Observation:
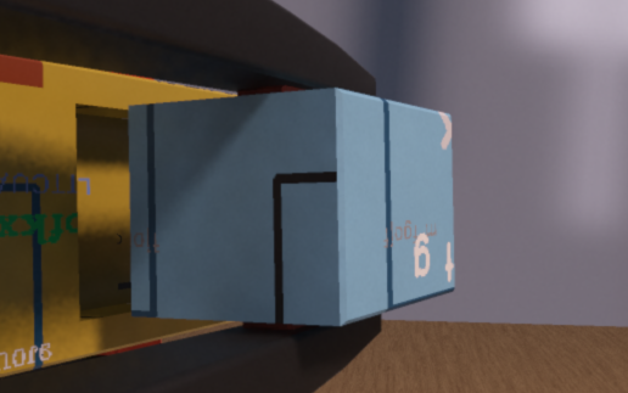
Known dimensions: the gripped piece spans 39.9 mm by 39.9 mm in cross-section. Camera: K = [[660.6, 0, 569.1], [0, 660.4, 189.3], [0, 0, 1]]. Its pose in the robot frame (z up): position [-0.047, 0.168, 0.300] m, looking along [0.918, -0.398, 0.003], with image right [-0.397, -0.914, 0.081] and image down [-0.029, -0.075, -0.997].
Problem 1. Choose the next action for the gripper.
It's lined up and straight, so slide it straight in.

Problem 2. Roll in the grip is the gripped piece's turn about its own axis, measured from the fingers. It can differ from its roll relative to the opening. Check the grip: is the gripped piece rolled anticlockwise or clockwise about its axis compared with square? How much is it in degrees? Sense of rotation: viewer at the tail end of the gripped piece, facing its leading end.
0°

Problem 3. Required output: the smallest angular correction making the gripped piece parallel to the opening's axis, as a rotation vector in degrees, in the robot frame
[0, 0, 0]

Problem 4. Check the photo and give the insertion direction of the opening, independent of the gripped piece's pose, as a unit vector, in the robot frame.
[0.66, 0.75, -0.11]

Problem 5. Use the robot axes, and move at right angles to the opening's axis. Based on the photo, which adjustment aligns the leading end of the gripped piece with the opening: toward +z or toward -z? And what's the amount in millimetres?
0 mm
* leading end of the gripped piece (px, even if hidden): (213, 208)
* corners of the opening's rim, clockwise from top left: (75, 103), (244, 124), (248, 290), (79, 321)
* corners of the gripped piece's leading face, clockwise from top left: (129, 110), (275, 128), (278, 284), (132, 311)
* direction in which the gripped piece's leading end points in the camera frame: [-0.95, 0.02, 0.31]
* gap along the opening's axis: 11 mm
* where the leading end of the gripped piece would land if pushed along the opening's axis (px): (173, 209)
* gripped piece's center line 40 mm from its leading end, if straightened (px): (370, 204)
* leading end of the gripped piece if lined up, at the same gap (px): (213, 208)
